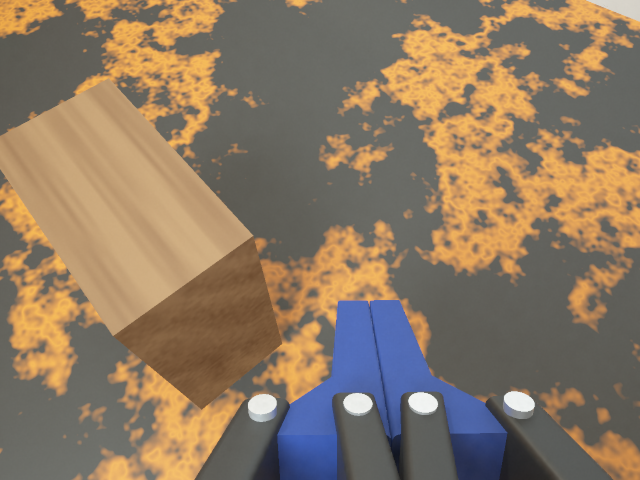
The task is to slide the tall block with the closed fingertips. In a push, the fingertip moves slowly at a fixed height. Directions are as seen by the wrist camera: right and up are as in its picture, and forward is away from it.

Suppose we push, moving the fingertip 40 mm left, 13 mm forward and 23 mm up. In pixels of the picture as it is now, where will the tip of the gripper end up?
(209, 238)

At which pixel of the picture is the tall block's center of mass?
(160, 262)

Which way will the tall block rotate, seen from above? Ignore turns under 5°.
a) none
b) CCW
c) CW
b

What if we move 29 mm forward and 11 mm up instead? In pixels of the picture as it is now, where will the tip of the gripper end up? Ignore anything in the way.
(358, 277)
